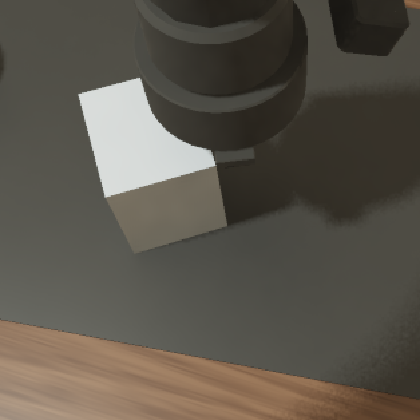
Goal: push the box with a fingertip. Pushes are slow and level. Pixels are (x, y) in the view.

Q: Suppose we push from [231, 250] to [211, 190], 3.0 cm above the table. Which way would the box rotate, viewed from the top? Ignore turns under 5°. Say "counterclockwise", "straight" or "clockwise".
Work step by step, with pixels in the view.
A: In the view, it goes mostly up.
The center of mass is at [157, 164]. Projected to the push's height, it's at [160, 172].
The push's line passes right of the center of mass.
Pushing up, right of the center of mass, turns it counterclockwise.
Answer: counterclockwise
